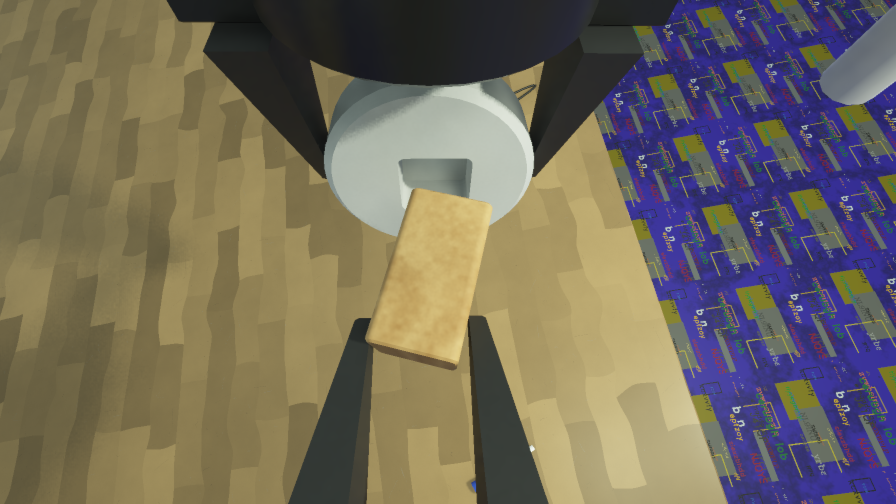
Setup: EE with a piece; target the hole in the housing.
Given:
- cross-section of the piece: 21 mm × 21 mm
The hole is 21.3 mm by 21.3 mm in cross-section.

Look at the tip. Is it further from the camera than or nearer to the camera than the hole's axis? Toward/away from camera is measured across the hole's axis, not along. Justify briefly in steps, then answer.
Tip at (451, 213), hole at (435, 186)
Gap along the axis ≈ 14.2 mm
Pushed straight in, it lands at (449, 177)
Its miss has a component of 8.5 px nearer to the camera
Scale that way ≈ 2.45 px/mm
Offset = 8.5 / 2.45 = 3.5 mm
=> nearer

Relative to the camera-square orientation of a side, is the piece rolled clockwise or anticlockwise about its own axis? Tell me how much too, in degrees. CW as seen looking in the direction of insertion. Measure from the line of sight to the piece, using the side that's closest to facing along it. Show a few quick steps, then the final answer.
Across its tip, its midline runs from (416, 206) to (487, 221)
Square to the camera, that would run from (416, 204) to (486, 222)
So it's rolled about 6° anticlockwise
=> anticlockwise, 6°

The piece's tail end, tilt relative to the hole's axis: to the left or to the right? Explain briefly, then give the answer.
Tip at (451, 213)
30 mm back along its center line: (423, 319)
If it were straight, that would be at (457, 313)
The difference has a component of 34.6 px to the left
At about 4.23 px/mm, that's 34.6 / 4.23 = 8.2 mm
Its tail end leans asin(8.2 / 30) = 16° that way, so its tip points to the right
=> left

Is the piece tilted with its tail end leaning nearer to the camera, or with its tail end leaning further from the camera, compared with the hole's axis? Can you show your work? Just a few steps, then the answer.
If it were straight, the piece would be seen about 49° from end-on
It's seen about 63° from end-on
Its tail end leans 63 - 49 = 14° further from the camera, so its tip points nearer to the camera
=> further

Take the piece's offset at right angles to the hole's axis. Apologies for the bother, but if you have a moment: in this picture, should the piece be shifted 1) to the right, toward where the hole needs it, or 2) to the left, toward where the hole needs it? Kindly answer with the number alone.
2

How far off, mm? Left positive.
-4.4 mm

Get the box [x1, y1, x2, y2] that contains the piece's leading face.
[414, 186, 491, 236]

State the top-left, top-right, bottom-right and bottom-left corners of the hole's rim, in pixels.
(396, 158), (473, 158), (467, 209), (402, 210)

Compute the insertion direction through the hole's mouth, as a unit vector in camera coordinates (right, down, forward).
[-0.03, -0.82, 0.57]

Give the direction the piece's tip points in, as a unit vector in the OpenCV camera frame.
[0.24, -0.91, 0.35]
